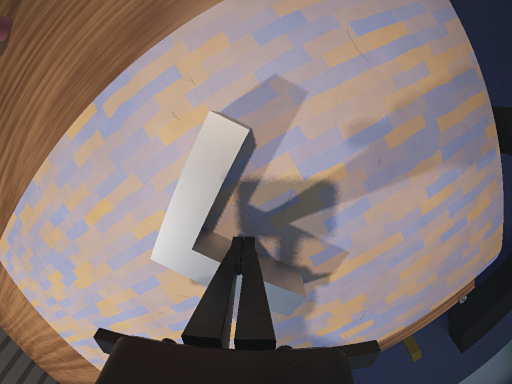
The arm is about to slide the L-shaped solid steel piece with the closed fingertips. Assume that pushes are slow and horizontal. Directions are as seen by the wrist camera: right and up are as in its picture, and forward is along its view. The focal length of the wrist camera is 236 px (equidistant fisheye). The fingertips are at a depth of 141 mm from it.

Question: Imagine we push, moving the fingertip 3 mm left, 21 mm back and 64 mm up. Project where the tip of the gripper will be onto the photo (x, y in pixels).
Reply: [237, 128]

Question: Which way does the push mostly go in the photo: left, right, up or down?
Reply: up

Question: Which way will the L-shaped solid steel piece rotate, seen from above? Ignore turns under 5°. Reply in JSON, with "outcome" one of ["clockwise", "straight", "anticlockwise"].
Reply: {"outcome": "anticlockwise"}

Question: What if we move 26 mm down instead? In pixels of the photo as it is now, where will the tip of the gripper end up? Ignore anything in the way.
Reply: [244, 281]

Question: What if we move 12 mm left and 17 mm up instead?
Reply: [223, 214]

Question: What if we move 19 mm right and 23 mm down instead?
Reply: [275, 277]

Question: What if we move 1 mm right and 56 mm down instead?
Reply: [245, 321]

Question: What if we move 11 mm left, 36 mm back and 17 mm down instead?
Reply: [218, 291]
